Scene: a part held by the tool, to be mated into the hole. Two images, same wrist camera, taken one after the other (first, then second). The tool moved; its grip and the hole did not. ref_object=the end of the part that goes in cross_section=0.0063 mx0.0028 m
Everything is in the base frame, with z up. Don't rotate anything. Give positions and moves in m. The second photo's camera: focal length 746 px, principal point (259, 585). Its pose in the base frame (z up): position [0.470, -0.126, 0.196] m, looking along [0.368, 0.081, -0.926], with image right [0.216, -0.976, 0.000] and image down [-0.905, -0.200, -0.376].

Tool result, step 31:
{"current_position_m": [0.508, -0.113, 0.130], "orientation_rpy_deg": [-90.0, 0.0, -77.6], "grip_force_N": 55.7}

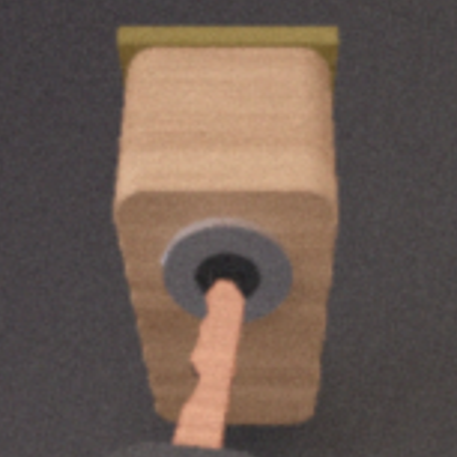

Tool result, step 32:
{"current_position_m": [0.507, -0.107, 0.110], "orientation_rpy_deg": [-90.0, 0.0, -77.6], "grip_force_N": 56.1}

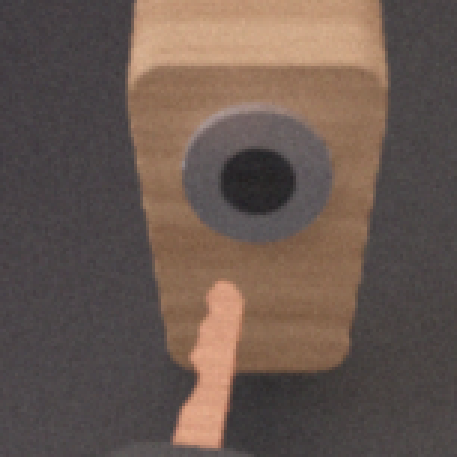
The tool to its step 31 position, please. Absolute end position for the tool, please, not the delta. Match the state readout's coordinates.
[0.508, -0.113, 0.130]
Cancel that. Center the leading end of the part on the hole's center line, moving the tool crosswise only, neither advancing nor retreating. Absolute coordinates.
[0.508, -0.112, 0.110]
